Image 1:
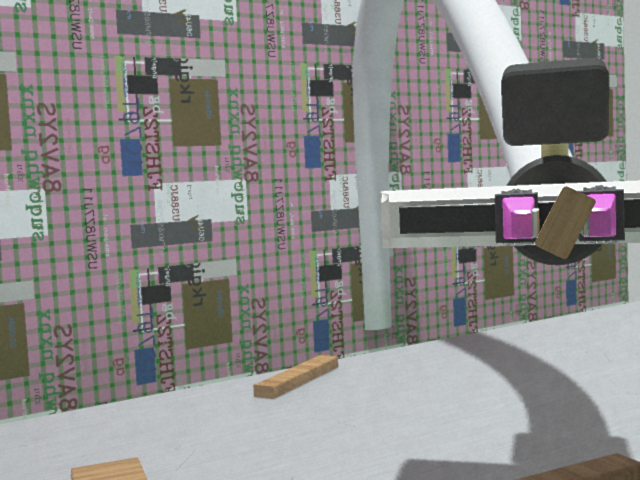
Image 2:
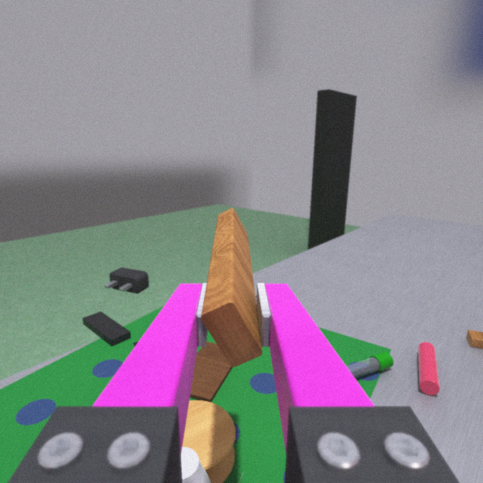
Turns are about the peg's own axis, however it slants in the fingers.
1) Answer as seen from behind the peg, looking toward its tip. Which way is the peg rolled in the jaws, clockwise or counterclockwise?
Counterclockwise
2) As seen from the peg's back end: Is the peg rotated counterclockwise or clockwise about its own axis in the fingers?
Counterclockwise
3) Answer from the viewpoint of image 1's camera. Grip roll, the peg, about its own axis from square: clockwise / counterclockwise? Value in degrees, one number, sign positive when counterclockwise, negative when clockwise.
-28
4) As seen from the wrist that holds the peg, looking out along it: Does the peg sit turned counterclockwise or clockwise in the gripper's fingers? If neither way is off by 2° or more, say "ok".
Counterclockwise
